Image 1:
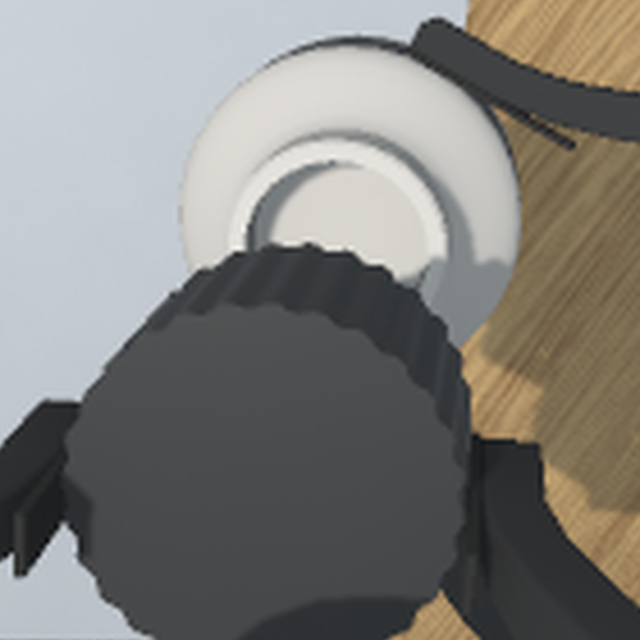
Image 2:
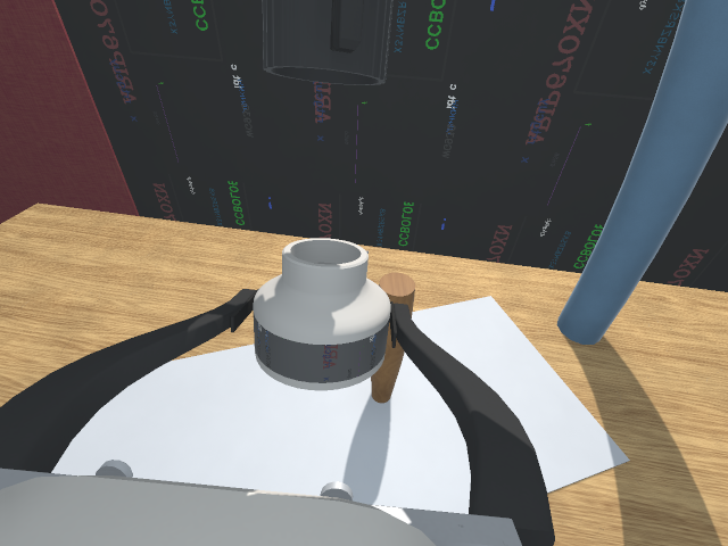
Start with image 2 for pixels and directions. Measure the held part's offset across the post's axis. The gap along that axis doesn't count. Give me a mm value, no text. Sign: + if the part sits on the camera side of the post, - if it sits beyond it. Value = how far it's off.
4

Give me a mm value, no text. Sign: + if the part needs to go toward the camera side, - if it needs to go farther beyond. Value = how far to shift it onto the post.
-4

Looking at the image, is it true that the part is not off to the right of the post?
Yes

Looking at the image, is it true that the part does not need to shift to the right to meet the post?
No
